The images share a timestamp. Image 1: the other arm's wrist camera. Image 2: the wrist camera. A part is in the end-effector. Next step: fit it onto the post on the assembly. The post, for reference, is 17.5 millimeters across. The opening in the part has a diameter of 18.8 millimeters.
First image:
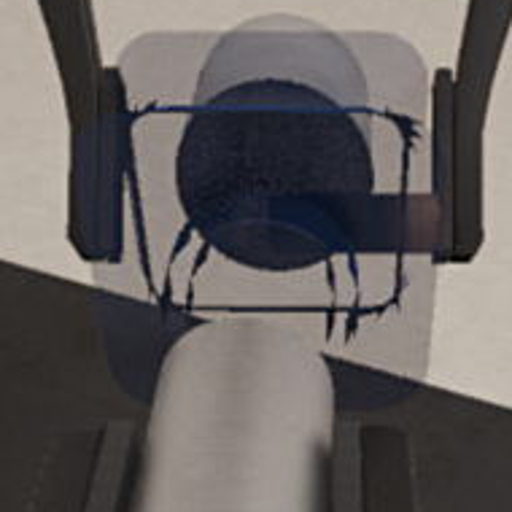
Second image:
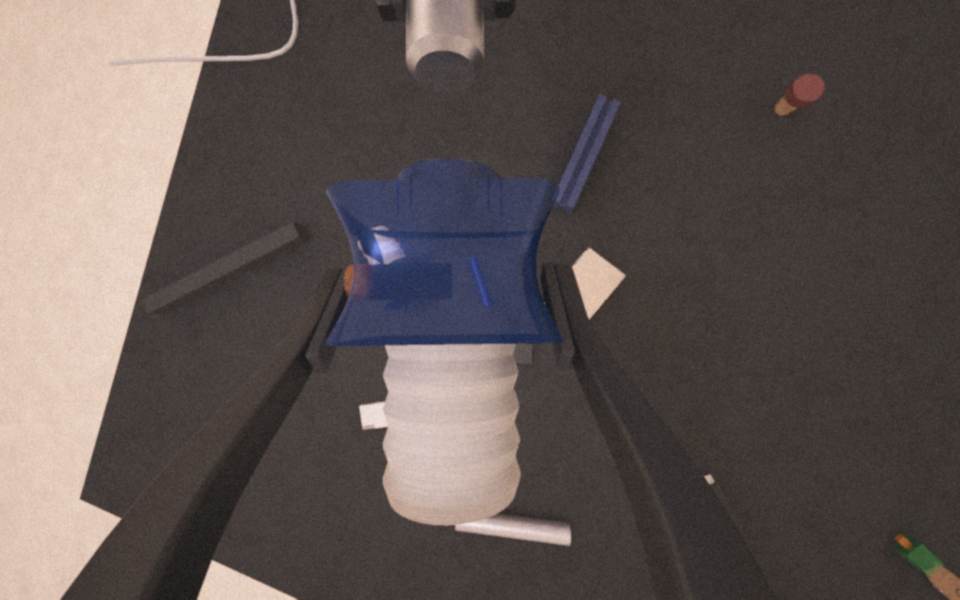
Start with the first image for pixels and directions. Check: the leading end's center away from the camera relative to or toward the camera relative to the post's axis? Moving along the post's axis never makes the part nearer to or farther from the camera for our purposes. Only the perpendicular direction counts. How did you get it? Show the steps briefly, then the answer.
The first image: leading end at [260, 313], post at [247, 380]
The second image: leading end at [450, 181], post at [445, 73]
Let g be the gap along the axis, d the offset away from the first image's camera, and s the offset to the right in the first image
s ≈ 0.6 mm
In the first image it looks 8.5 mm out along the axis: 0.59 g - 0.81 d = 8.5
In the second image it looks 21.7 mm out along the axis: 0.8 g + 0.58 d + 0.14 s = 21.7
Solving: g = 22.7 mm, d = 6.0 mm
=> away
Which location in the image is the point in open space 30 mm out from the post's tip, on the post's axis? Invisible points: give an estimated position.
[263, 239]
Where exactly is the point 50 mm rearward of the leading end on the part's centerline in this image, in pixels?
[278, 148]
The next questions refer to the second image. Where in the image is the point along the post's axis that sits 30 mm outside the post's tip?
[446, 204]
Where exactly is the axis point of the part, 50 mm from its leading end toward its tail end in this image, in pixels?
[452, 393]
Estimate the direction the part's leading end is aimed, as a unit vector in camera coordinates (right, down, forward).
[-0.01, -1.00, 0.06]
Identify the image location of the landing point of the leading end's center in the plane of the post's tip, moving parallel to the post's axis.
[449, 91]
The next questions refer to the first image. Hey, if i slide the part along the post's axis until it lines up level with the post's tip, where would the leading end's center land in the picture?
[248, 426]
